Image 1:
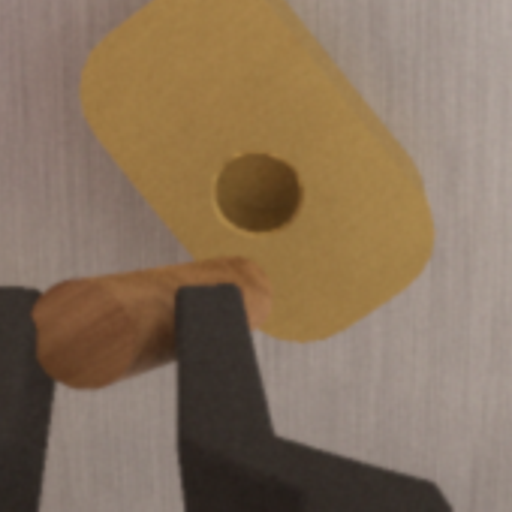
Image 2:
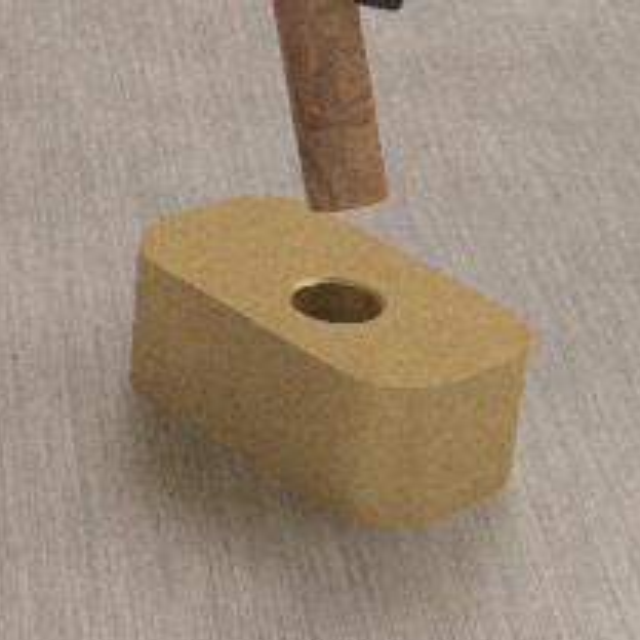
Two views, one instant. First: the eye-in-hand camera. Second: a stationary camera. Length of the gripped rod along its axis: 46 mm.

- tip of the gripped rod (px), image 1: (233, 295)
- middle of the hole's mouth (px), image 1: (256, 194)
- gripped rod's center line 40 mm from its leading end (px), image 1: (107, 328)
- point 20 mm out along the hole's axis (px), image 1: (244, 232)
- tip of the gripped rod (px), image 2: (348, 201)
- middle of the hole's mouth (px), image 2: (336, 300)
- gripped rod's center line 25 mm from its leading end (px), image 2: (319, 31)
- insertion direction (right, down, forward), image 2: [-0.12, 0.81, 0.57]
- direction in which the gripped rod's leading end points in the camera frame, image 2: [0.16, 0.92, 0.37]
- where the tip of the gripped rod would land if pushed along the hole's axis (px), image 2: (334, 329)
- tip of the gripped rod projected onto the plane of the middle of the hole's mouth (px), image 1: (247, 248)
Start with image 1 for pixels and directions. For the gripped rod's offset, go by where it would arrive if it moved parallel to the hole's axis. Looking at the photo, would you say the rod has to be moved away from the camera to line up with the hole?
No
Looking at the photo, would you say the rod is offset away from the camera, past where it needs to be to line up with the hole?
Yes
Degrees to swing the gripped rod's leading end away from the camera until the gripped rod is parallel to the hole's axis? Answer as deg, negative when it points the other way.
-11
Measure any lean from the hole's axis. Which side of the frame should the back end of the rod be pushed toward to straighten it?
Right
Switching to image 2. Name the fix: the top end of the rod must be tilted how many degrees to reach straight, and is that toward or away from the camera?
13 degrees toward the camera
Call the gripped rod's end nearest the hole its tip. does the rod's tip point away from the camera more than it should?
no
